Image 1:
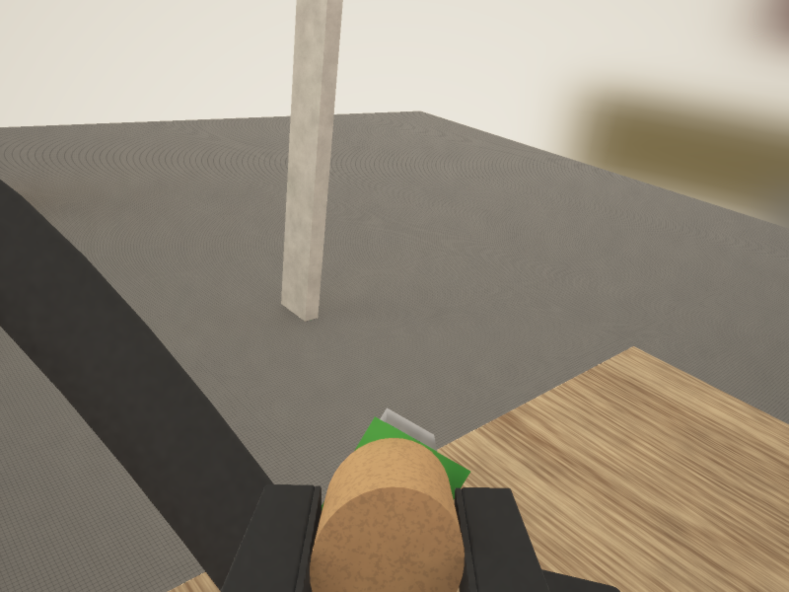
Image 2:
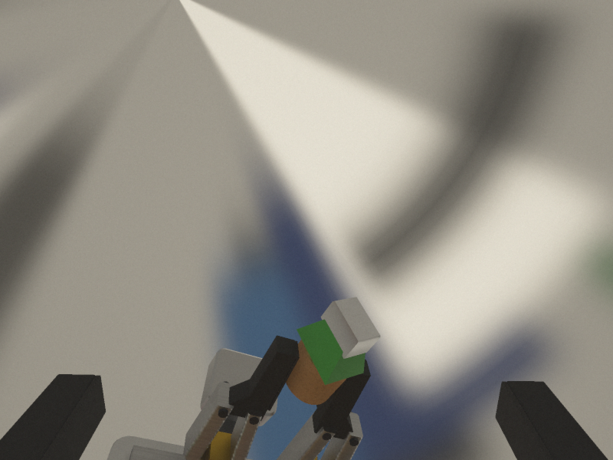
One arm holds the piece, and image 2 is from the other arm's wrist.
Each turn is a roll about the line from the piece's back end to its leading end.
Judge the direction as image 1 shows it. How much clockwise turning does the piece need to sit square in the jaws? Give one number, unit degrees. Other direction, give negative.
-29.4
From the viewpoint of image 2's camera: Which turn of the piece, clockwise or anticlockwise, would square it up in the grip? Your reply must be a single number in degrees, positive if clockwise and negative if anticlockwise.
29.4
